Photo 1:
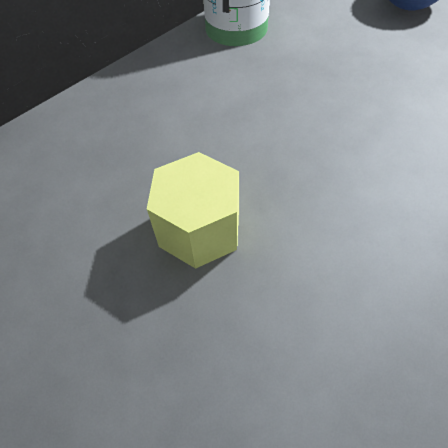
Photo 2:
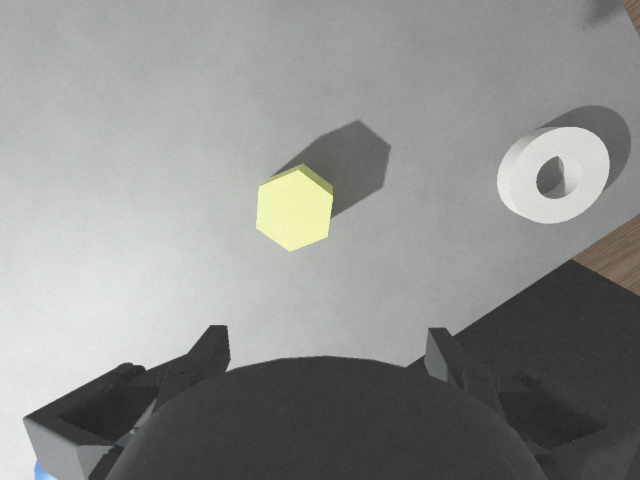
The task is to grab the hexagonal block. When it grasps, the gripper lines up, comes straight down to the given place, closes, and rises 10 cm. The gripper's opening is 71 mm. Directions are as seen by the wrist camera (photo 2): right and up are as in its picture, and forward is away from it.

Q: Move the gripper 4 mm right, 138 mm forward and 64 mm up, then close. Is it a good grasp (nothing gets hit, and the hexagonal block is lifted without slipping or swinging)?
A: No

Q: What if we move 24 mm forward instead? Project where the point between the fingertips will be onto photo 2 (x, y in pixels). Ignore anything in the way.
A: (325, 326)

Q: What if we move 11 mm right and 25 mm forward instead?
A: (351, 325)
